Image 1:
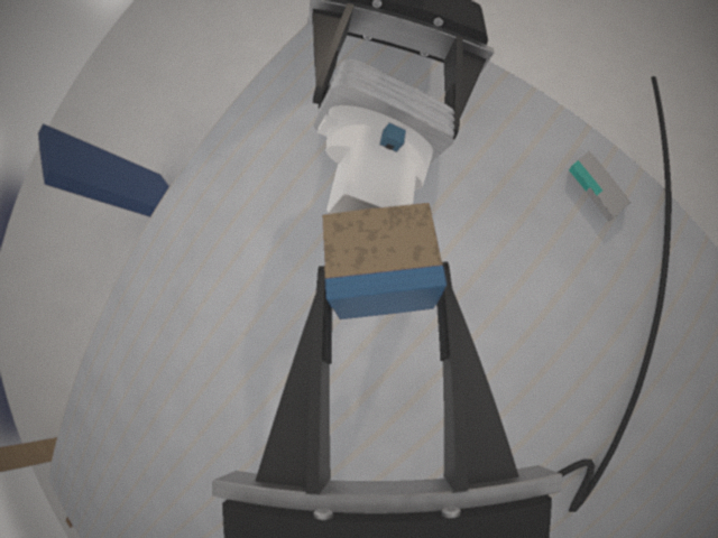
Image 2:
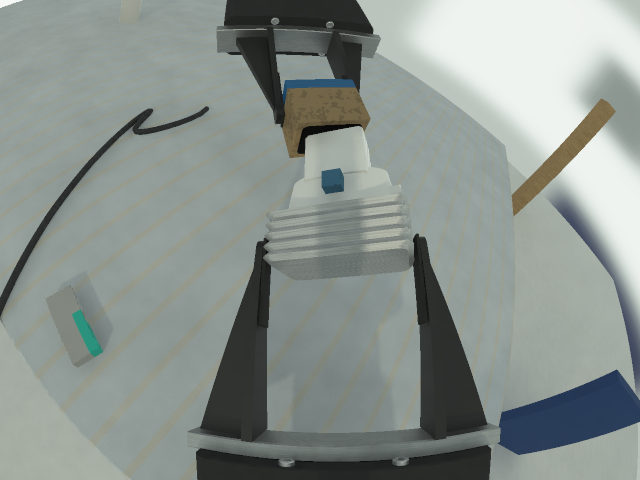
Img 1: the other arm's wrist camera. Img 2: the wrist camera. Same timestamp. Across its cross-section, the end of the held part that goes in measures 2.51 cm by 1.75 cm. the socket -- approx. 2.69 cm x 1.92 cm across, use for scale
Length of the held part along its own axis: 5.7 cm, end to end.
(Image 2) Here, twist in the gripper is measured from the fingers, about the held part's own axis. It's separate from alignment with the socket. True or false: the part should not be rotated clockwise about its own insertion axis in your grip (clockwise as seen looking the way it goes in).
False
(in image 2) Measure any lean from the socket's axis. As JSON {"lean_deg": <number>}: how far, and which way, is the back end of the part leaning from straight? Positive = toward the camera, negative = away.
{"lean_deg": 8}
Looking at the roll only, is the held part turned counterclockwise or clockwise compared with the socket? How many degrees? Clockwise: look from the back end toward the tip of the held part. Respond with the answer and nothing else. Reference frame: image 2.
29° counterclockwise
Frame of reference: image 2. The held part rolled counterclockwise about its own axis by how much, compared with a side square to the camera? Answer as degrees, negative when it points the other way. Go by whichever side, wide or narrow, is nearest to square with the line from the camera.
13
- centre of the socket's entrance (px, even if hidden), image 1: (377, 227)
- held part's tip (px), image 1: (367, 215)
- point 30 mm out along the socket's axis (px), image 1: (367, 159)
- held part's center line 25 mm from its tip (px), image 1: (378, 158)
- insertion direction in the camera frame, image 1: [0.09, 0.92, -0.37]
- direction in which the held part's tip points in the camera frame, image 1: [-0.17, 0.93, -0.32]
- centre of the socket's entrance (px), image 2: (329, 139)
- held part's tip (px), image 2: (338, 142)
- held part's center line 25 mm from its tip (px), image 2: (339, 190)
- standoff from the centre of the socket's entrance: 3.8 mm
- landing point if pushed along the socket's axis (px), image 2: (335, 136)
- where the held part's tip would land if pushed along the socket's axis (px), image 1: (368, 225)
